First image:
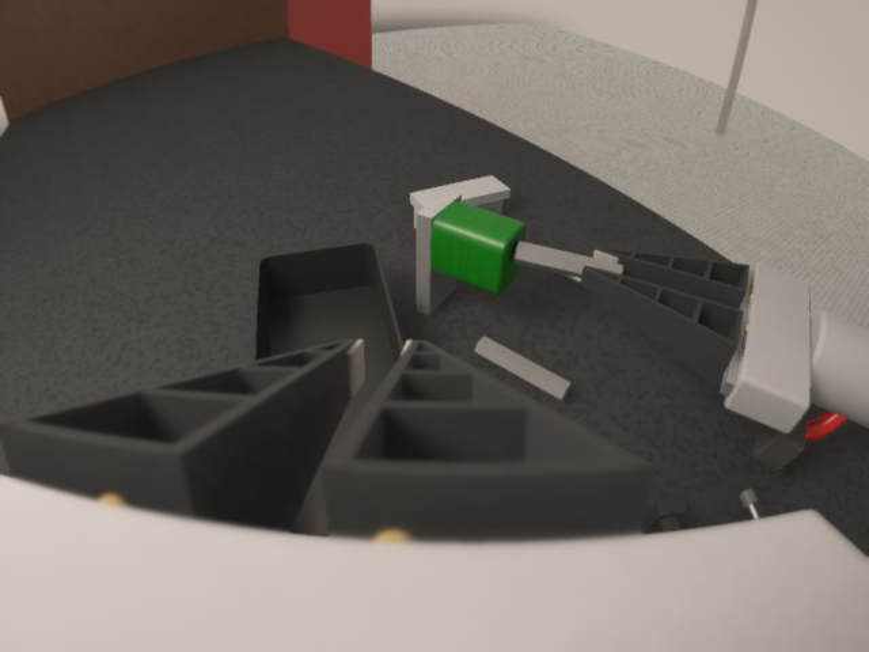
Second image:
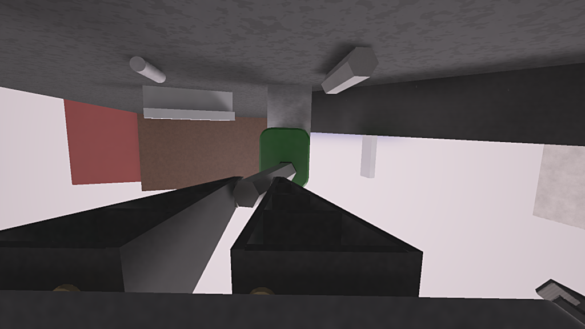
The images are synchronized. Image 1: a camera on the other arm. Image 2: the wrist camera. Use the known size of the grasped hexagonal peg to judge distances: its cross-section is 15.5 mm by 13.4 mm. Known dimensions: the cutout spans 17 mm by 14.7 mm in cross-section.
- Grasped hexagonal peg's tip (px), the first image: (516, 252)
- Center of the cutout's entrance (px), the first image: (513, 250)
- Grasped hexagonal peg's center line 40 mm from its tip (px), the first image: (574, 265)
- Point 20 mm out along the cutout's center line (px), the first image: (540, 260)
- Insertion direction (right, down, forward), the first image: [-0.86, -0.37, 0.35]
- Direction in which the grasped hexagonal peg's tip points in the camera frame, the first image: [-0.95, -0.23, 0.20]
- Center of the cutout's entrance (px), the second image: (285, 171)
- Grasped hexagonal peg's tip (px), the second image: (286, 171)
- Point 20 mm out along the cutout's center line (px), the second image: (283, 175)
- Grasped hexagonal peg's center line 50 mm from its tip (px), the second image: (261, 185)
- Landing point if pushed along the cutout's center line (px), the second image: (286, 171)
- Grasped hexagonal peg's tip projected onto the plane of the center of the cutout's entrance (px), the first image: (513, 250)
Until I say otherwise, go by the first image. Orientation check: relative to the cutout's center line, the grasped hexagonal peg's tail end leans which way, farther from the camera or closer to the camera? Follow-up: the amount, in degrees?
Farther, 11°
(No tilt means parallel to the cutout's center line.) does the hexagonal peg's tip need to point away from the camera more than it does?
yes
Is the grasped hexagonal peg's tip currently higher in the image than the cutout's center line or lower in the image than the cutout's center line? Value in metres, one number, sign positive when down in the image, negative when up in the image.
0.0004
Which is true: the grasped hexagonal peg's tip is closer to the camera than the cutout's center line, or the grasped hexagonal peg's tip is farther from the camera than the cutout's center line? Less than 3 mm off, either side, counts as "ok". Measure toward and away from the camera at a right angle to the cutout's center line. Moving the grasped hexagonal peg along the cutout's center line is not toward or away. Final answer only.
ok
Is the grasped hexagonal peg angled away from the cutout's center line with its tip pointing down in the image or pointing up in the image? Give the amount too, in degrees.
Down, 8°
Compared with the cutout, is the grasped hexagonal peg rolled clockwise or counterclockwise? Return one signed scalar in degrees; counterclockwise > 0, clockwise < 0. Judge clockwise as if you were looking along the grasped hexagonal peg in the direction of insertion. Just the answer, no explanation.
1
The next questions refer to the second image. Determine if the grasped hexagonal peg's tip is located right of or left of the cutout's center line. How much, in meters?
Right, 0.0008 m
